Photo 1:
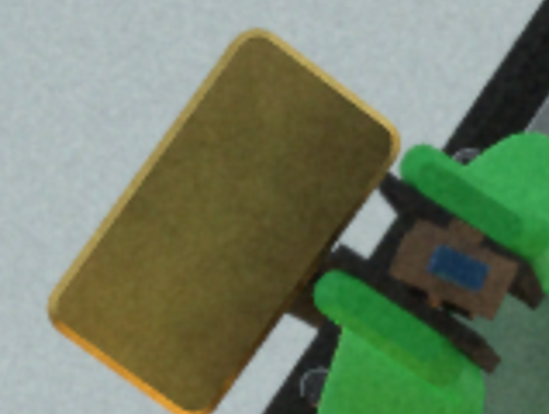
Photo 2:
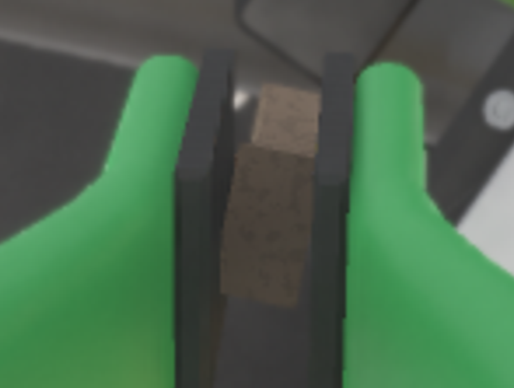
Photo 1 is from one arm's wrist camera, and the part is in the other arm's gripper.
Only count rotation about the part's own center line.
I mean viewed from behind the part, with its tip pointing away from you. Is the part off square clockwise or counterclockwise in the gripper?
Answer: clockwise
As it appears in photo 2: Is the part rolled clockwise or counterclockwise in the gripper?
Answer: clockwise
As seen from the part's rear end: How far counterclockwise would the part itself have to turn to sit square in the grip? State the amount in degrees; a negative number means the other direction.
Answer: 10
